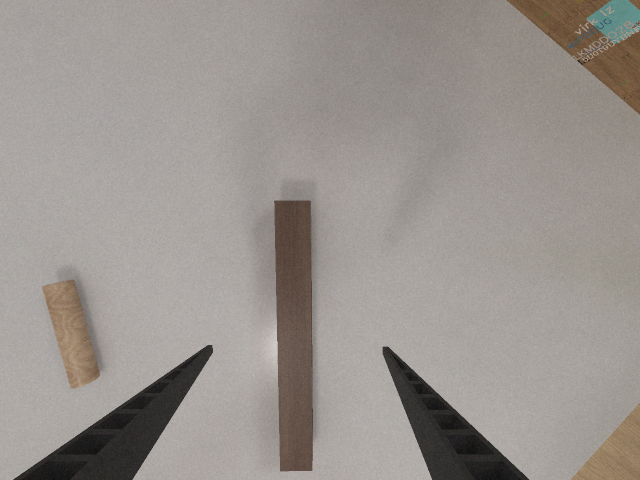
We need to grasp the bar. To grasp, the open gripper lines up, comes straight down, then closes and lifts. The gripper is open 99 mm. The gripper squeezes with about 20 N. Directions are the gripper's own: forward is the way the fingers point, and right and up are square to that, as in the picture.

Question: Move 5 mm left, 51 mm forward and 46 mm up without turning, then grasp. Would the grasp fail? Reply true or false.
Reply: true

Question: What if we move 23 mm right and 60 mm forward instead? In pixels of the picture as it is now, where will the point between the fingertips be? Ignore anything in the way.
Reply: (332, 311)

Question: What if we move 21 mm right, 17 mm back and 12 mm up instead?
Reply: (337, 345)

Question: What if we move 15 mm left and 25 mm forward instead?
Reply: (279, 329)
